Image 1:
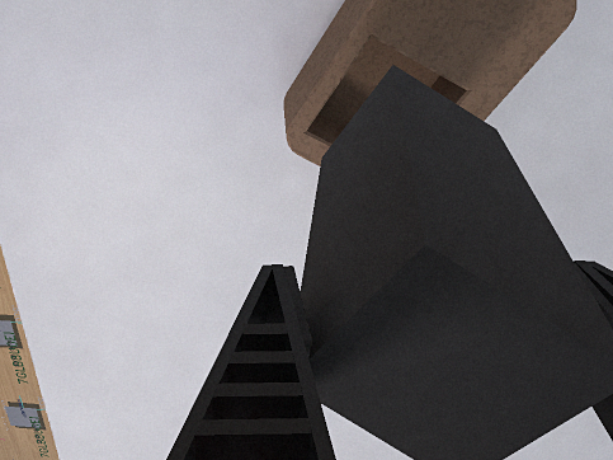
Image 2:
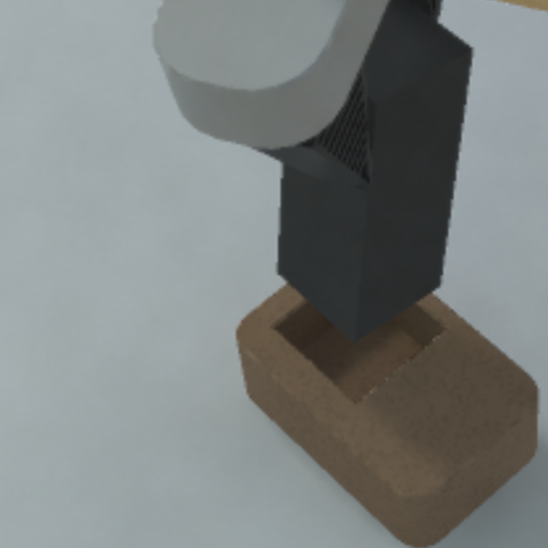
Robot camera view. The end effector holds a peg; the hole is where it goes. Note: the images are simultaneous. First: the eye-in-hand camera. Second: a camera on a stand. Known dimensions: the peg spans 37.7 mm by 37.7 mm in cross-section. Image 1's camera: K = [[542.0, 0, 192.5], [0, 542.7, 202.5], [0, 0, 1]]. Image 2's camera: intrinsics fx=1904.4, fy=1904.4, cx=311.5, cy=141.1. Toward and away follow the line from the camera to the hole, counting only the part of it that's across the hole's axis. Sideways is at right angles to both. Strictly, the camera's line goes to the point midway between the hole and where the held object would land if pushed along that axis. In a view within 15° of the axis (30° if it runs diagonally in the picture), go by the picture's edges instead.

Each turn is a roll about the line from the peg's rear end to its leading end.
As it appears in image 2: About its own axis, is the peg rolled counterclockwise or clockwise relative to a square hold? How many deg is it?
clockwise, 28.0°
